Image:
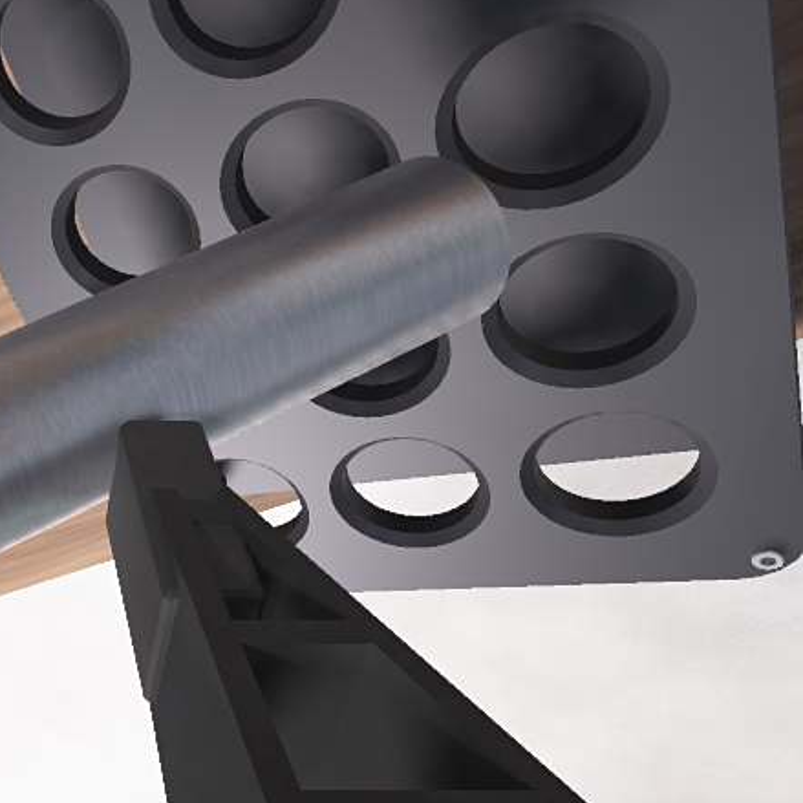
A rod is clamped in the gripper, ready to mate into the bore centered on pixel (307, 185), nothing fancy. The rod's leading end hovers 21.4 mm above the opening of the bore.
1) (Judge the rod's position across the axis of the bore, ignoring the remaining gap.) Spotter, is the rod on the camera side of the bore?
Yes

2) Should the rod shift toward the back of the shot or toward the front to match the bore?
Toward the back

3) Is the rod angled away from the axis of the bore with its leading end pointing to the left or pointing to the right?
Right

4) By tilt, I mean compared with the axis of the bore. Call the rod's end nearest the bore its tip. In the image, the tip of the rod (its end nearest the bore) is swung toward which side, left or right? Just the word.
right

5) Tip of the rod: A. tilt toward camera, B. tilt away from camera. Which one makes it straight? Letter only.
B
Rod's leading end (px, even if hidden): x=445, y=236
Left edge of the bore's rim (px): x=233, y=171
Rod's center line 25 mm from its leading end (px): x=294, y=306
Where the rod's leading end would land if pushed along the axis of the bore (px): x=461, y=163
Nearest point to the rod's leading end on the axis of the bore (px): x=278, y=254
